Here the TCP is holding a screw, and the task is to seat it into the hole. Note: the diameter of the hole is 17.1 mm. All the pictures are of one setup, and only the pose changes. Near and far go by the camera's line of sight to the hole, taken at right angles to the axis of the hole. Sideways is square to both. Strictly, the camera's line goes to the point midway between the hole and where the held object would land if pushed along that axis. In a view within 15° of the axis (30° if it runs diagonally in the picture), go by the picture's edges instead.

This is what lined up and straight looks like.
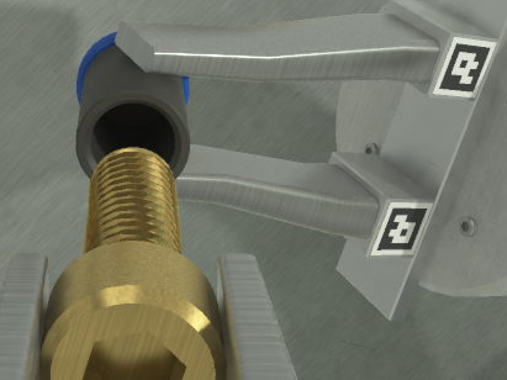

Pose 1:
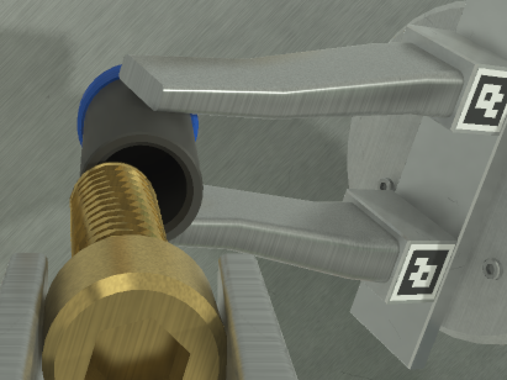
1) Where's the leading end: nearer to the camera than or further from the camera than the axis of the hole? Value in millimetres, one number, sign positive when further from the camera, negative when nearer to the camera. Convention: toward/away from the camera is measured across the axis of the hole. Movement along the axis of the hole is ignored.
1
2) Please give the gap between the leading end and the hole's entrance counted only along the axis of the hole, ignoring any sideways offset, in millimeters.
1 mm

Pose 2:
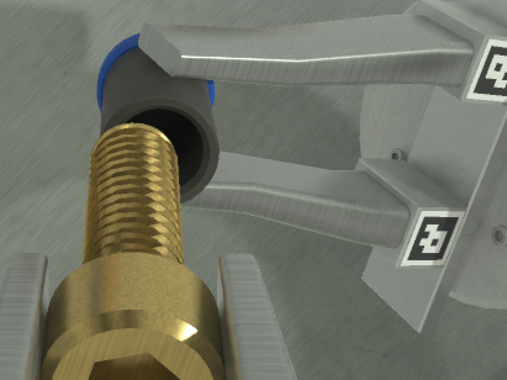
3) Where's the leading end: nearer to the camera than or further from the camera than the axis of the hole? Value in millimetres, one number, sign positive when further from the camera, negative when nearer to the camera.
-3
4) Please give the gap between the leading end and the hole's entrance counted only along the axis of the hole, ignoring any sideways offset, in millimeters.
9 mm

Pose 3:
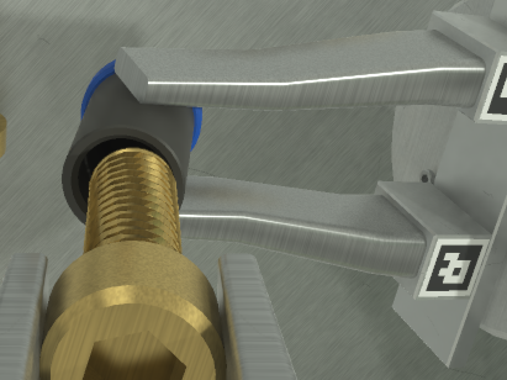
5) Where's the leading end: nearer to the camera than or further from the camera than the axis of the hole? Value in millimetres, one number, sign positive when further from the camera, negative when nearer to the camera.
-1
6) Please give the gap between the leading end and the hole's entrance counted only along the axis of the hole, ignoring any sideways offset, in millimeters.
1 mm

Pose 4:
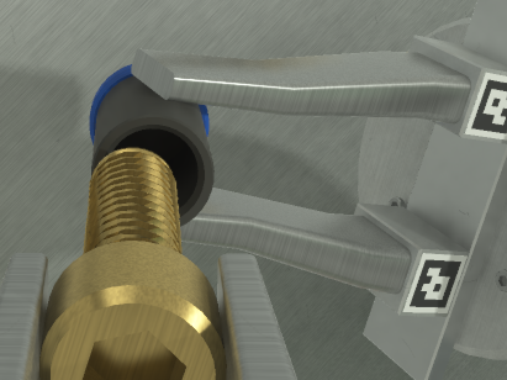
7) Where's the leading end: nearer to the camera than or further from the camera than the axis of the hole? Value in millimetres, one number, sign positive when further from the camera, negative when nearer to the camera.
1
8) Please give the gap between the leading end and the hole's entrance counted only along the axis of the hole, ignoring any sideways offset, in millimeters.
4 mm

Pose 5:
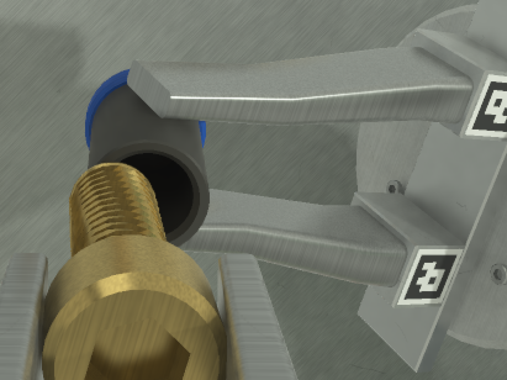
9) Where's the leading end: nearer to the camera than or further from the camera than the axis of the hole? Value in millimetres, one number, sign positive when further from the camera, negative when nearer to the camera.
0
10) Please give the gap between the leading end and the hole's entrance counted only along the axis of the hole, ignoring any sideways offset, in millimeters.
1 mm

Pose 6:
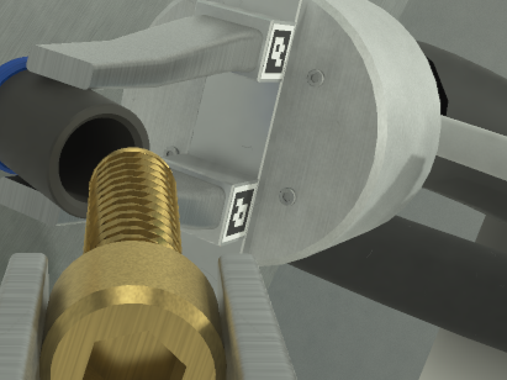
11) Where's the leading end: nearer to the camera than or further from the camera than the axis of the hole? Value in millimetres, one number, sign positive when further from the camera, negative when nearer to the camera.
0
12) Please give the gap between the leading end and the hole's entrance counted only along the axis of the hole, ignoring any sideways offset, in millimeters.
13 mm

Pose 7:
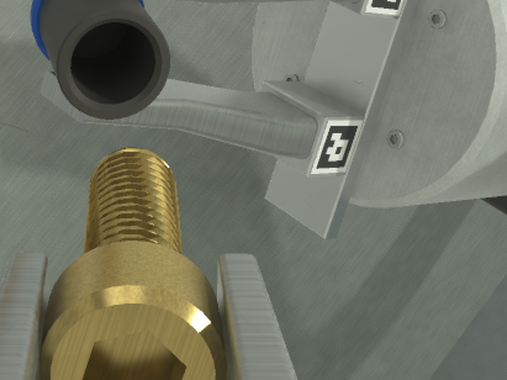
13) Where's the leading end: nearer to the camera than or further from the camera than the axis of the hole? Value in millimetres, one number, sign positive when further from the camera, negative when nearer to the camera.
15
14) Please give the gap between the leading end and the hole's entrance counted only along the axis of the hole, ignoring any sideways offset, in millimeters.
19 mm
